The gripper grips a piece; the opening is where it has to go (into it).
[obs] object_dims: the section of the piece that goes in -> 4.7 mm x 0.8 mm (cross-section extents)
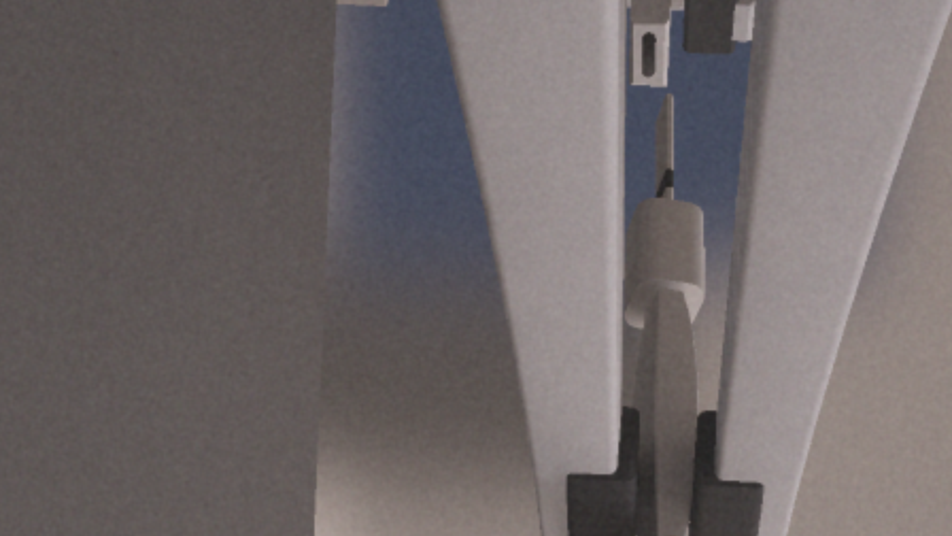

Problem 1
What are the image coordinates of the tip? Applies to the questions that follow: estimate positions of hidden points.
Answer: [664, 109]

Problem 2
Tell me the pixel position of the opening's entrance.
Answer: [648, 55]

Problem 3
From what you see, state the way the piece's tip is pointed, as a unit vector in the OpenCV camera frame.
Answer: [0.02, -0.91, 0.42]

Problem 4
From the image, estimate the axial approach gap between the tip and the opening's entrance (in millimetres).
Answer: 5

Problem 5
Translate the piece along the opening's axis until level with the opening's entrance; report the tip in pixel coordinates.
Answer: [665, 80]

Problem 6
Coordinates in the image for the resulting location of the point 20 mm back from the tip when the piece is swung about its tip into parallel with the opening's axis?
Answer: [657, 242]

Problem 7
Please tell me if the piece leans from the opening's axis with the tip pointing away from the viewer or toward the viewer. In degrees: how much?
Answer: 9° toward

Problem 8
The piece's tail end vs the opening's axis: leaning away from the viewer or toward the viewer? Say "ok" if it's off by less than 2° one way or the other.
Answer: Away

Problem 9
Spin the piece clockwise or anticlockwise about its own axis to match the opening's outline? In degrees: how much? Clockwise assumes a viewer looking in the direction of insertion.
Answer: 13° anticlockwise

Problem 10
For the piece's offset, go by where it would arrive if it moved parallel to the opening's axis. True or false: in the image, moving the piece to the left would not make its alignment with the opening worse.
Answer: True

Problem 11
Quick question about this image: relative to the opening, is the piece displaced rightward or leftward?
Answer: It's displaced rightward.

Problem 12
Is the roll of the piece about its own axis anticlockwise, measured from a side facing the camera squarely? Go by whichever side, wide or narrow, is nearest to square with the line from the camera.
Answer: No

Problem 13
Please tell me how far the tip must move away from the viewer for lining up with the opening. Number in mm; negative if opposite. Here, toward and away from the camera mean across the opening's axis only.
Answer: -3

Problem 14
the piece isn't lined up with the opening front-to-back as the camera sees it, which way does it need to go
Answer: forward, toward the camera

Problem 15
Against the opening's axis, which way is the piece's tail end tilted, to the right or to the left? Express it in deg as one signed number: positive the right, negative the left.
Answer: 2

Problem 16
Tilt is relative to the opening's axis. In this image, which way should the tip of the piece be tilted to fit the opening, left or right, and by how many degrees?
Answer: Right, 2 degrees
